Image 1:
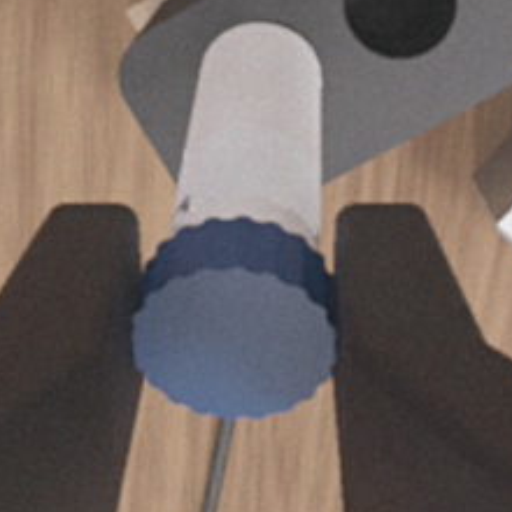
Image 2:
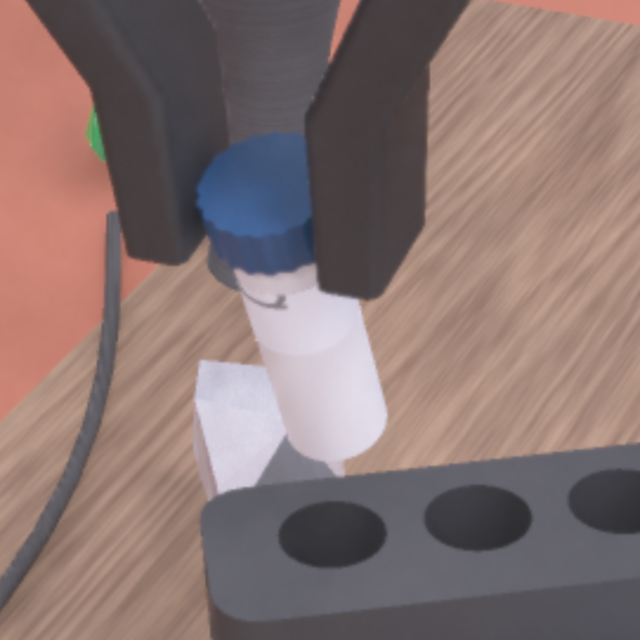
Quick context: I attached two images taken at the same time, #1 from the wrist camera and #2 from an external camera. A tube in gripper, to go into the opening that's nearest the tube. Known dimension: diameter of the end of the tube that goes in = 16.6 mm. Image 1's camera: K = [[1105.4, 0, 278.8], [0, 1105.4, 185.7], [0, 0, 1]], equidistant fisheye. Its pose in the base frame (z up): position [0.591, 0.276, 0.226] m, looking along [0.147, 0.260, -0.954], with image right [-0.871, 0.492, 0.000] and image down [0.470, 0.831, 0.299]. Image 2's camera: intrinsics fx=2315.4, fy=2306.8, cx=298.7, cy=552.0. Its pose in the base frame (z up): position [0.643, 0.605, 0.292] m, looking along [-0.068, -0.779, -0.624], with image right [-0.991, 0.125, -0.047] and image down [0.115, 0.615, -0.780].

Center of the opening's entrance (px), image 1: (264, 77)
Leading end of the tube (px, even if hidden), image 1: (261, 73)
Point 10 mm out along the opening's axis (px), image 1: (263, 91)
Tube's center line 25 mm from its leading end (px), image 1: (250, 173)
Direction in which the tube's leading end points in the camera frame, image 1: [0.04, -0.57, 0.82]
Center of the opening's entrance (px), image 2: (332, 534)
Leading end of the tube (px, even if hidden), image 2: (337, 424)
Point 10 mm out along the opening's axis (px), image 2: (330, 486)
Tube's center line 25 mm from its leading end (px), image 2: (308, 323)
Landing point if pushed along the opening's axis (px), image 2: (341, 517)
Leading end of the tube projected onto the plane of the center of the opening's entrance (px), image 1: (263, 48)
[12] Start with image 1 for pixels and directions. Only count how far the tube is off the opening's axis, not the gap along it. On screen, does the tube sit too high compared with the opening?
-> Yes
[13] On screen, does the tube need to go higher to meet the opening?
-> No
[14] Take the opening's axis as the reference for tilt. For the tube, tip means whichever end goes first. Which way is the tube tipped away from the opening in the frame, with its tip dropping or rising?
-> rising
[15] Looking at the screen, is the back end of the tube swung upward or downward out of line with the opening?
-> downward
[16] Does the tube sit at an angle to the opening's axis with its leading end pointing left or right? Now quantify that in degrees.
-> 2.1° right
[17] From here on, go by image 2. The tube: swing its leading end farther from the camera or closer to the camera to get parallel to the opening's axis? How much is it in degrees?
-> 15.3° closer
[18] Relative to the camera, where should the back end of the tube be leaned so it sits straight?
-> Away from the camera
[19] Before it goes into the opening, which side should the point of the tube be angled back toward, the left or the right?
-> It should be angled back toward the left.
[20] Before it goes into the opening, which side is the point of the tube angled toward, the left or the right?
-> It's angled toward the right.
